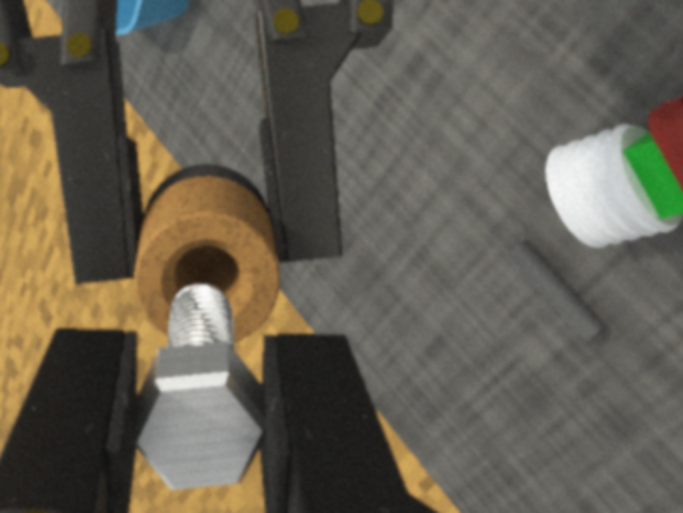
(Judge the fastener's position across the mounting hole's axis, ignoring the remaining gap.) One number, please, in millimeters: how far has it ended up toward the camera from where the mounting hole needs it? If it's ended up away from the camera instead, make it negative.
-1.3 mm

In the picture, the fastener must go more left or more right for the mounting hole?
More right

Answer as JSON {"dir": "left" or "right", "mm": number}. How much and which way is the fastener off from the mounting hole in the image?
{"dir": "left", "mm": 0.9}
